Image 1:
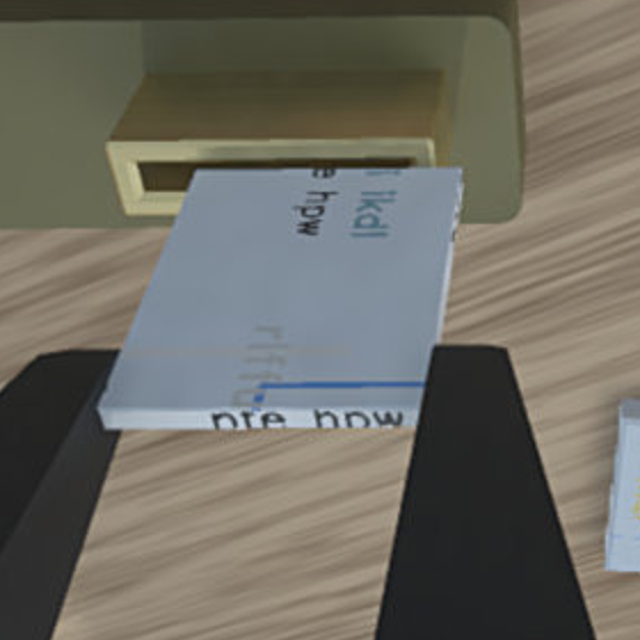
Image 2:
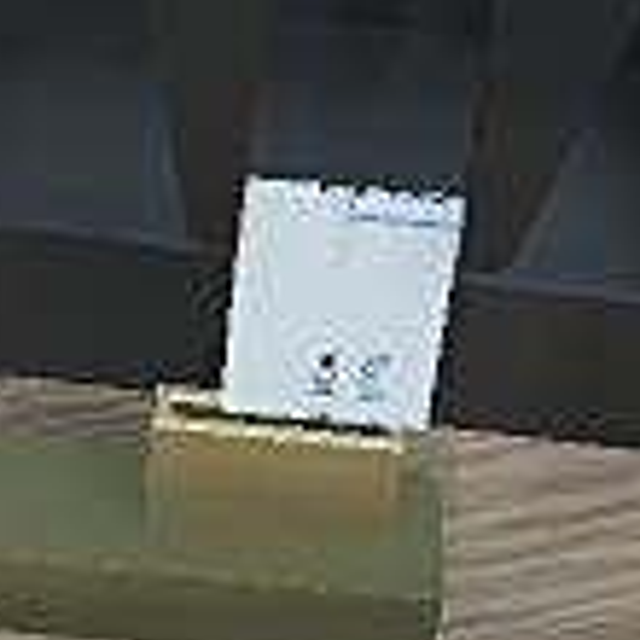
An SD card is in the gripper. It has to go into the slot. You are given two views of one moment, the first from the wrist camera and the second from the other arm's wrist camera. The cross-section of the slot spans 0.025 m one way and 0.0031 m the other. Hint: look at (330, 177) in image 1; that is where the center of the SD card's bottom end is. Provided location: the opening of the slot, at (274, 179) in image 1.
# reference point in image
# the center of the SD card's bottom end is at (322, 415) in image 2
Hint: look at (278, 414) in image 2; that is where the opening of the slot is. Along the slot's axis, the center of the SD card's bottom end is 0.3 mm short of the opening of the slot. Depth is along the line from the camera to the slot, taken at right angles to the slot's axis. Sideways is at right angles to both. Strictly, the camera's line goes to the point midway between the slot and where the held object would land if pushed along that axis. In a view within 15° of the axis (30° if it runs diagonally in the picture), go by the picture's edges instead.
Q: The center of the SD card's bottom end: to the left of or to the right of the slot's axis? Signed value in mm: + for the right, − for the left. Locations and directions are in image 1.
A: 4.6
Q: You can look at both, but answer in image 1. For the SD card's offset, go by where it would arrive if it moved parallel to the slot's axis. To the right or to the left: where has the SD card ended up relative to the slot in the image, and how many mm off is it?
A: To the right, 4.6 mm
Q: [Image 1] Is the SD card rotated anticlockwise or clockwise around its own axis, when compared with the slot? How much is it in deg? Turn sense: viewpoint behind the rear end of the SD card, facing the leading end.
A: 0°
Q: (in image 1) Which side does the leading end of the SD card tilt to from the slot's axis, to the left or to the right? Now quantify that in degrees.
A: 1° left
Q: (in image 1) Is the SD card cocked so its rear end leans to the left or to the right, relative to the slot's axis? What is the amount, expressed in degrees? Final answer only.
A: 1° right
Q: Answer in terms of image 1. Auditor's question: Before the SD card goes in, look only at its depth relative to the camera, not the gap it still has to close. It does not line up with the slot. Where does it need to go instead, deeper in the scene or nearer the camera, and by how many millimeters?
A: Deeper in the scene, 2.4 mm
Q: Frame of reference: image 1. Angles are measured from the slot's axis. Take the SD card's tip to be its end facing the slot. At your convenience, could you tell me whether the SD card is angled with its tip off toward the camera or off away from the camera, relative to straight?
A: Toward
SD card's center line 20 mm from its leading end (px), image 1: (291, 316)
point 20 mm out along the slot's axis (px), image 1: (228, 309)
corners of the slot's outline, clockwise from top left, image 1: (133, 166), (409, 163), (413, 192), (142, 196)
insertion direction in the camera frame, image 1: [-0.01, -0.65, 0.76]
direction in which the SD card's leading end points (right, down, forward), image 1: [0.00, -0.68, 0.73]
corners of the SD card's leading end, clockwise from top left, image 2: (221, 400), (424, 419), (424, 431), (220, 412)
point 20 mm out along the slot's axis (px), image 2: (297, 274)
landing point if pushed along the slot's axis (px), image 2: (322, 417)
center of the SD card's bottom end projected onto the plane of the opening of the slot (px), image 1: (331, 176)
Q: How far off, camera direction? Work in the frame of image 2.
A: 0.6 mm too far from the camera.
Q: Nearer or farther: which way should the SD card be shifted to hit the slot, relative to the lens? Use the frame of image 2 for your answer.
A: Nearer
